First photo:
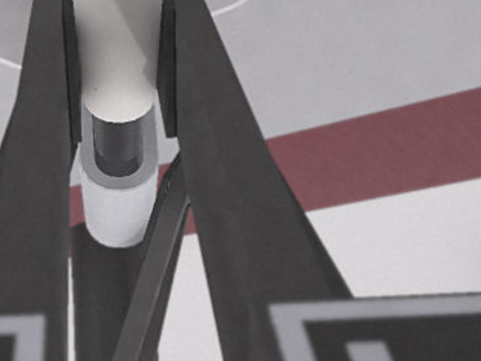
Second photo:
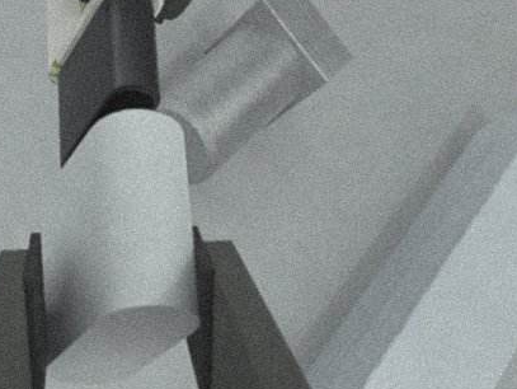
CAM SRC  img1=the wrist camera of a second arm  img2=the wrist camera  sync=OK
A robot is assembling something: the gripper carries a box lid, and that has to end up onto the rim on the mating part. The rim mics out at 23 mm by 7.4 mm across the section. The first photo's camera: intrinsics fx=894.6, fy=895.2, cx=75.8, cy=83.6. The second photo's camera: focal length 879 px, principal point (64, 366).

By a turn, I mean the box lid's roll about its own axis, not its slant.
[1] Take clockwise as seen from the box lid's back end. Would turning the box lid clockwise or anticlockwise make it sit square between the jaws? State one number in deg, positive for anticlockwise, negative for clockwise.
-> +25

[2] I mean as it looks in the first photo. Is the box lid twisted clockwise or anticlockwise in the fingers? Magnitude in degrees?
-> 25° anticlockwise

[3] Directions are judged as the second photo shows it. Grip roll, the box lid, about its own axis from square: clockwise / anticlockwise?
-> clockwise

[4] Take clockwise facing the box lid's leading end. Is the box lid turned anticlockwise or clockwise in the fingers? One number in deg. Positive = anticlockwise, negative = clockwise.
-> +25
